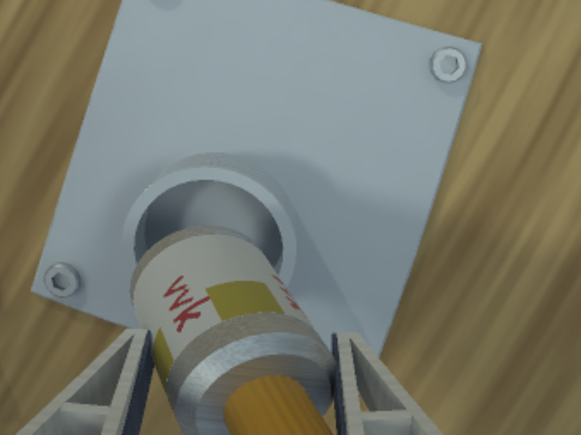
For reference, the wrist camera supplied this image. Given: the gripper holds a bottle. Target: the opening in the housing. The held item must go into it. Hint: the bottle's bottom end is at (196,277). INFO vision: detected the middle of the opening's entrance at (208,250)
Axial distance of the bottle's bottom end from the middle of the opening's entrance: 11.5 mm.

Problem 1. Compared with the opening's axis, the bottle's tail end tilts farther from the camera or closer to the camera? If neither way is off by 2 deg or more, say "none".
farther
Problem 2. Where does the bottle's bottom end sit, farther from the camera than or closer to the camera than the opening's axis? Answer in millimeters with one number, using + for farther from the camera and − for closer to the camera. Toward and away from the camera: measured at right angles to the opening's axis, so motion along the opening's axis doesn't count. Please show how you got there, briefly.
Leading end at (196,277), opening at (208,250)
Gap along the axis ≈ 11.5 mm
Pushed straight in, it lands at (203,258)
Its miss has a component of 9.1 px farther from the camera
Scale that way ≈ 5.5 px/mm
Offset = 9.1 / 5.5 = 1.7 mm
=> 1.7
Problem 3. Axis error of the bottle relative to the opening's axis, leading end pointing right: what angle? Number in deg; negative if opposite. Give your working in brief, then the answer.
Leading end at (196,277)
30 mm back along its center line: (258,395)
If it were straight, that would be at (170,344)
The difference has a component of 101.5 px right
At about 8.07 px/mm, that's 101.5 / 8.07 = 12.6 mm
Its tail end leans asin(12.6 / 30) = 25° that way, so its leading end points left
=> -25
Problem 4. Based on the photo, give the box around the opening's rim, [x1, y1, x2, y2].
[134, 179, 282, 317]
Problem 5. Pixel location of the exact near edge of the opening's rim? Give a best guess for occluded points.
(232,184)
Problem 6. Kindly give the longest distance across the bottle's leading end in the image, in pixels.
113
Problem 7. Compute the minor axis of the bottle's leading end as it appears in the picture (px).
89
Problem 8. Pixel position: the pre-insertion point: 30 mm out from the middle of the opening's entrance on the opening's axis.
(187,305)
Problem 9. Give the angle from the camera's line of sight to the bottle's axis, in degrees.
36
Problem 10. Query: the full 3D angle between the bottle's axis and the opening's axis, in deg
26
